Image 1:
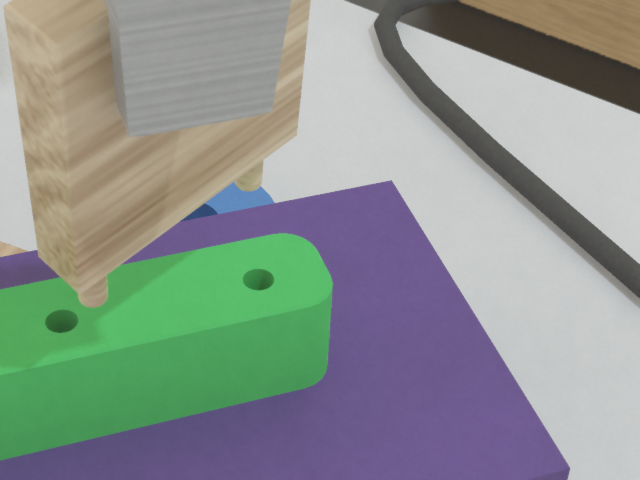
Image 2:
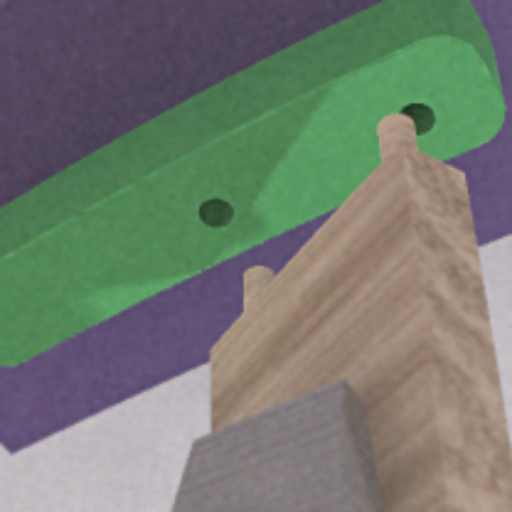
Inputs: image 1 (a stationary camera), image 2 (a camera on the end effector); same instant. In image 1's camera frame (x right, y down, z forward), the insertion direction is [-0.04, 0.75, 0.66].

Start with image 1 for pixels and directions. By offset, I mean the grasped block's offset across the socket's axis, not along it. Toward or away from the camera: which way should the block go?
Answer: Toward the camera

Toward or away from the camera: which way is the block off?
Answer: Away from the camera

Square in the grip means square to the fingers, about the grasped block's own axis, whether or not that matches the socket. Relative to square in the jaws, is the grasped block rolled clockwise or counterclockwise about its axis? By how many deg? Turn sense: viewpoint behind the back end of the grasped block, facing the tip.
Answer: counterclockwise, 27°

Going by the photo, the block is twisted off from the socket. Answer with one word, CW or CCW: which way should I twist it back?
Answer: CW

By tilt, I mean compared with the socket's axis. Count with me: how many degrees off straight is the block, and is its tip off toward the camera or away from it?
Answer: 12 degrees, away from the camera.
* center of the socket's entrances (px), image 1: [162, 299]
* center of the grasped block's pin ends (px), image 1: [173, 238]
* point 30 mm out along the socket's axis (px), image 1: [154, 138]
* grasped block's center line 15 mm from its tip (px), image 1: [172, 172]
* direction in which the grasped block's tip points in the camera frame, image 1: [-0.08, 0.59, 0.80]
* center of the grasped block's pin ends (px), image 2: [322, 202]
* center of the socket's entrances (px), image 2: [312, 166]
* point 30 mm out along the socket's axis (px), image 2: [301, 310]
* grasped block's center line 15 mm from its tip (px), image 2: [328, 296]
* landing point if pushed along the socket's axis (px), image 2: [325, 156]
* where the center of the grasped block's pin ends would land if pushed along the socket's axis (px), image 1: [175, 294]

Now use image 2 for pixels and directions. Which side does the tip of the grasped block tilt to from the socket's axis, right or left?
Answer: left
